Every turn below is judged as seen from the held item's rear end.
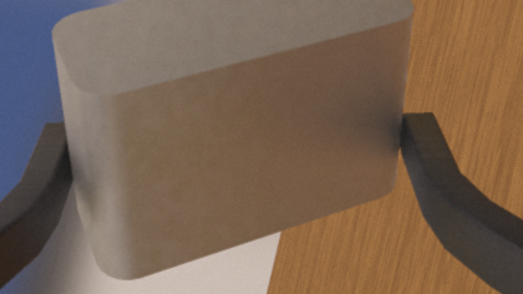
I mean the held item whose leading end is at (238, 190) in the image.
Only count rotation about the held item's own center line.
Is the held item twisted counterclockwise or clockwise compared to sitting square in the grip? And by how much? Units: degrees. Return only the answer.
24 degrees counterclockwise
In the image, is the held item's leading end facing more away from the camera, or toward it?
away
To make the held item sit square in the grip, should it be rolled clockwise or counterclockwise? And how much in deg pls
24 degrees clockwise
